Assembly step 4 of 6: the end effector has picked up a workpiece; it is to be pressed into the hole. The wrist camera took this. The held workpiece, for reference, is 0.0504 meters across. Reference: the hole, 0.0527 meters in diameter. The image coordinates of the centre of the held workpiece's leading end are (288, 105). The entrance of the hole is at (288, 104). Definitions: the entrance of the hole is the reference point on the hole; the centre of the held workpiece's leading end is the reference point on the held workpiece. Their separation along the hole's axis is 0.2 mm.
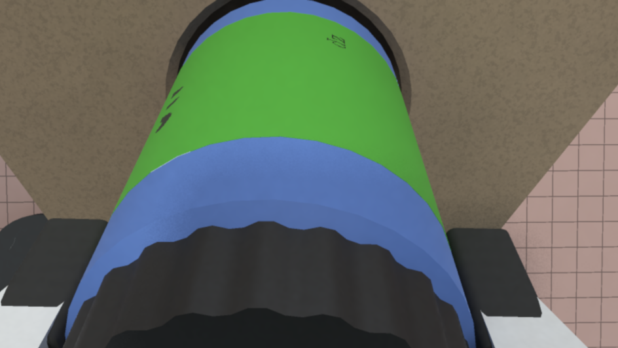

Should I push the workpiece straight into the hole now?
Yes. It's lined up and straight, so push it straight in.
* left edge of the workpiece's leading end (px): (188, 98)
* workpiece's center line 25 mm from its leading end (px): (285, 161)
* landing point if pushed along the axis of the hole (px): (288, 104)
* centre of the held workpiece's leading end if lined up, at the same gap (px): (288, 105)
